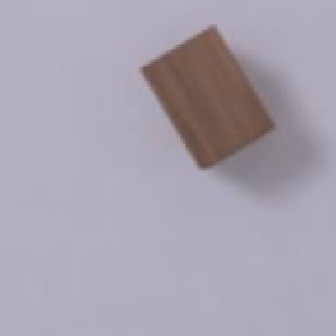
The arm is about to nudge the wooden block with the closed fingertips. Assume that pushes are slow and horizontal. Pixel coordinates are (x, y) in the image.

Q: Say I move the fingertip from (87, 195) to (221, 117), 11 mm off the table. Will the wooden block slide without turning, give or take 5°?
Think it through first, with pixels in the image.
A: In the image, it goes mostly right.
The center of mass is at (210, 101).
The push's line passes below the center of mass.
Pushing right, below the center of mass, turns it counterclockwise.
Answer: No
